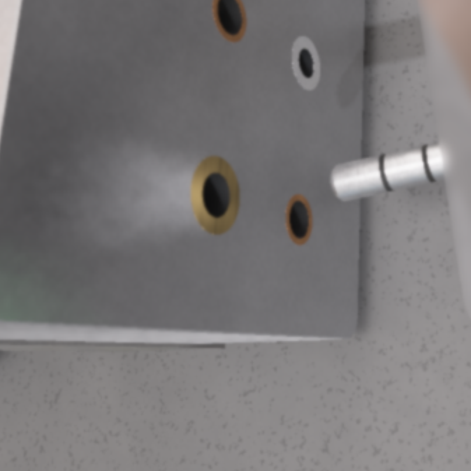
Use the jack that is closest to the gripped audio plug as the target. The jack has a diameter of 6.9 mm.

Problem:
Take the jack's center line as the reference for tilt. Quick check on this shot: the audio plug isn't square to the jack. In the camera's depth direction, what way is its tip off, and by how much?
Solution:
Toward the camera, 7°

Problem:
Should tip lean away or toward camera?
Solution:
away

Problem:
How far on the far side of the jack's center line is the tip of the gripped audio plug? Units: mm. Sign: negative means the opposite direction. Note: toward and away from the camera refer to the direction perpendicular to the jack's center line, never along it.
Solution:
-5.5

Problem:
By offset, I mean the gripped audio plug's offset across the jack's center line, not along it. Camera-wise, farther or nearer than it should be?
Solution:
Nearer

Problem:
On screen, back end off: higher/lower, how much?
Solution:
Higher, 7°
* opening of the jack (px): [299, 219]
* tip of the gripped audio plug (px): [335, 184]
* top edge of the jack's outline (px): [298, 200]
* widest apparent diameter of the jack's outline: 38 px
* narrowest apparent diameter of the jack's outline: 20 px
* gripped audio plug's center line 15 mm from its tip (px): [419, 165]
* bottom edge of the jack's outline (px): [300, 238]
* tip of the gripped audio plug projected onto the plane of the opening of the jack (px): [280, 189]
